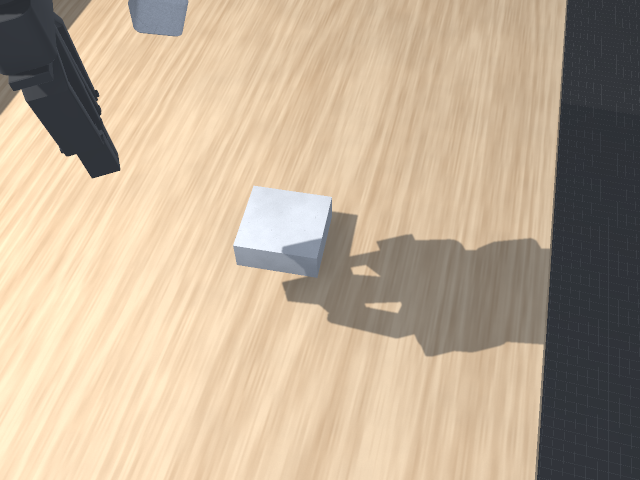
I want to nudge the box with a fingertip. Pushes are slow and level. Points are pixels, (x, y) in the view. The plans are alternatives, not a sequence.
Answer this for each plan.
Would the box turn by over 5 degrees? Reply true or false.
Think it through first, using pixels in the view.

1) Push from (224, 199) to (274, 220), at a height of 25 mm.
Center of mass: (284, 230)
Looking along the push, its line passes 1 mm right of the center of mass.
That leaves almost no lever to turn it.
Answer: false

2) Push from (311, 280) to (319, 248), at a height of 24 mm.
Center of mass: (284, 230)
Looking along the push, its line passes 36 mm right of the center of mass.
Pushing on the right turns it counterclockwise.
Answer: true

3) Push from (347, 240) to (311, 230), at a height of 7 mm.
Center of mass: (284, 230)
Looking along the push, its line passes 14 mm right of the center of mass.
Pushing on the right turns it counterclockwise.
Answer: true

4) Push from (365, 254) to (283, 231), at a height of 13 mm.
Center of mass: (284, 230)
The line of the push goes through the center of mass.
That leaves almost no lever to turn it.
Answer: false

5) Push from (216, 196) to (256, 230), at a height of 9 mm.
Center of mass: (284, 230)
Looking along the push, its line passes 15 mm right of the center of mass.
Pushing on the right turns it counterclockwise.
Answer: true

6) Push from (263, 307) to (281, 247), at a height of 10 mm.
Center of mass: (284, 230)
The line of the push goes through the center of mass.
That leaves almost no lever to turn it.
Answer: false

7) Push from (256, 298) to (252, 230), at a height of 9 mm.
Center of mass: (284, 230)
Looking along the push, its line passes 29 mm left of the center of mass.
Pushing on the left turns it clockwise.
Answer: true

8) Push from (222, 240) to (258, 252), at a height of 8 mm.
Center of mass: (284, 230)
Looking along the push, its line passes 27 mm right of the center of mass.
Pushing on the right turns it counterclockwise.
Answer: true
